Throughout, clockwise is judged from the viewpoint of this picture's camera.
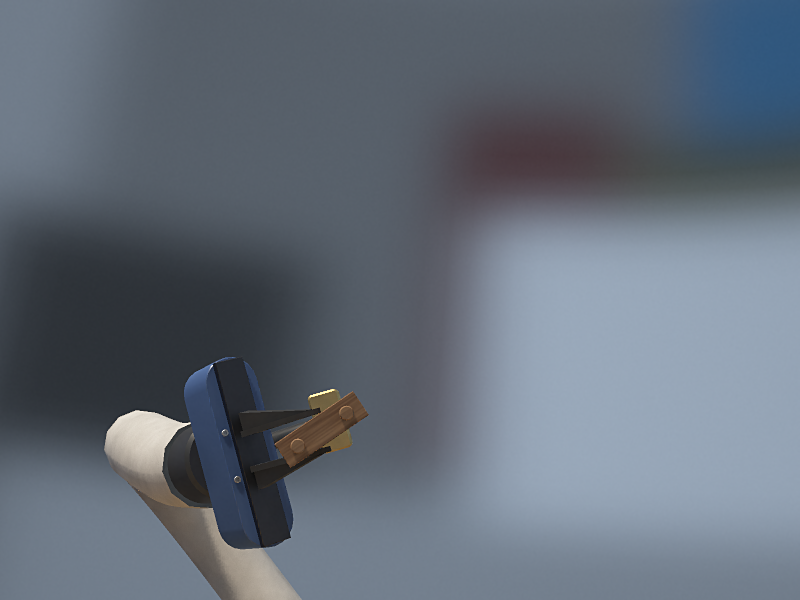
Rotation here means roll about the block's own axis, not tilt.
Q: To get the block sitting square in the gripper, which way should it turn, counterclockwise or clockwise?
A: clockwise
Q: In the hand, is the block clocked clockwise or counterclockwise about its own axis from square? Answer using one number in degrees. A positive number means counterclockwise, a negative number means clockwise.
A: 18
